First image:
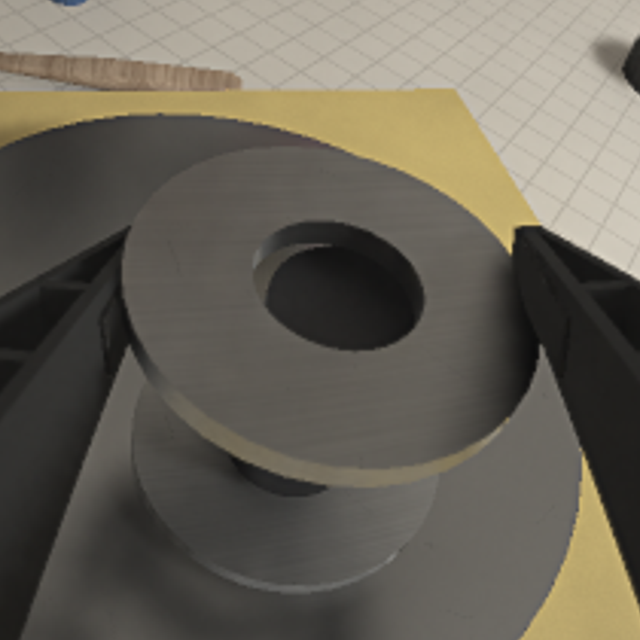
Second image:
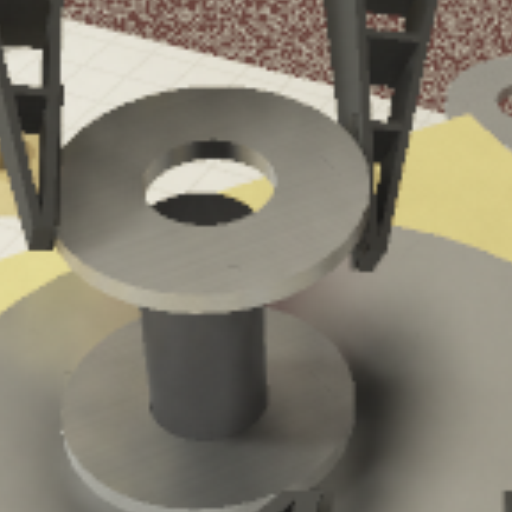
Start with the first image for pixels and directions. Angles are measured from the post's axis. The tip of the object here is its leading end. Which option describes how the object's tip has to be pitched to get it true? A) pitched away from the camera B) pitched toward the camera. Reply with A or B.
A
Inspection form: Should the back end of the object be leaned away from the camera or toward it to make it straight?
The back end should be leaned 4° toward the camera.
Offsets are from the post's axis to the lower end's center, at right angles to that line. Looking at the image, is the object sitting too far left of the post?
Yes
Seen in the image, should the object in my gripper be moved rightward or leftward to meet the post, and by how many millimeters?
Rightward, 2 mm
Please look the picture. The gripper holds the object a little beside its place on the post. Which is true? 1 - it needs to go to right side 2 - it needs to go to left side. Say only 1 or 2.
1
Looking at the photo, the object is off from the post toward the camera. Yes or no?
Yes
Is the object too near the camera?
Yes
